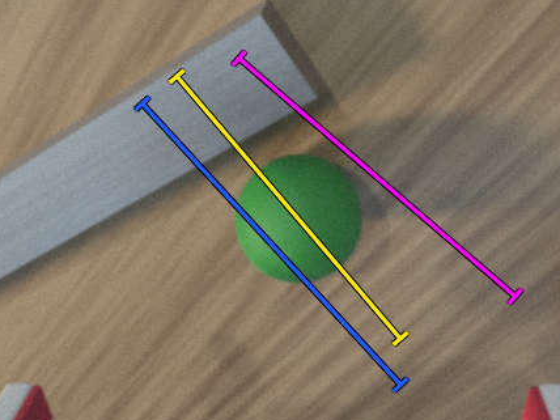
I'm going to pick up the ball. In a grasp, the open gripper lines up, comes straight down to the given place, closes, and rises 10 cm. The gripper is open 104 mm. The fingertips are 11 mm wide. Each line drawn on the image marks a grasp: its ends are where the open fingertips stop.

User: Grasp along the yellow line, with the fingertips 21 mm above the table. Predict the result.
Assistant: It's held firmly, and lifts cleanly.
